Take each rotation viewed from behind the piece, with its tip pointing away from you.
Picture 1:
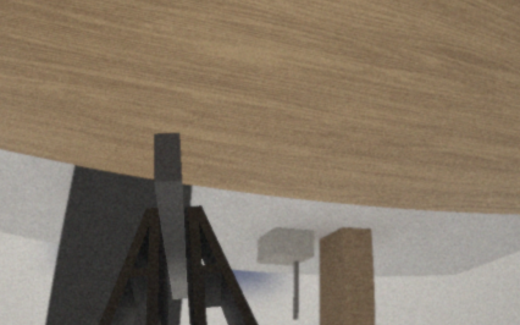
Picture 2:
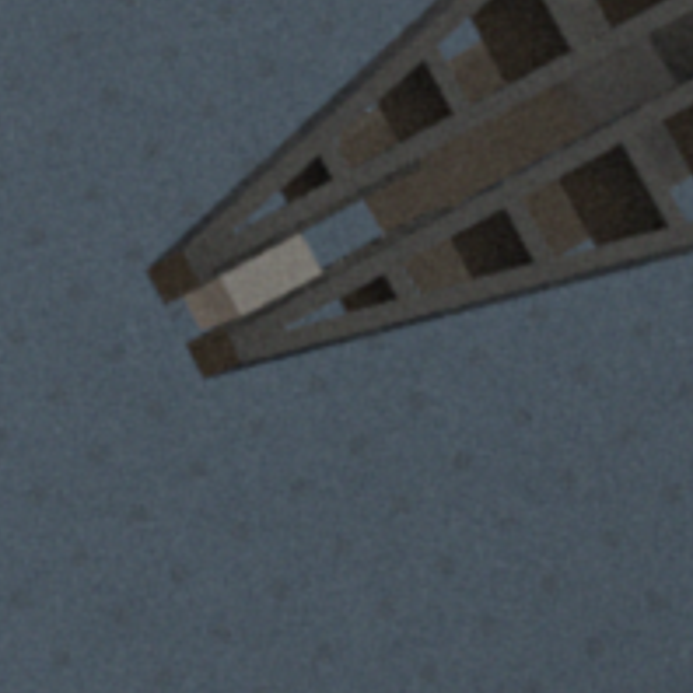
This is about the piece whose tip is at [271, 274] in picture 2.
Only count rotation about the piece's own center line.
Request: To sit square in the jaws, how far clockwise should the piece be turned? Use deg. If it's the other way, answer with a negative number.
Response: 0.0
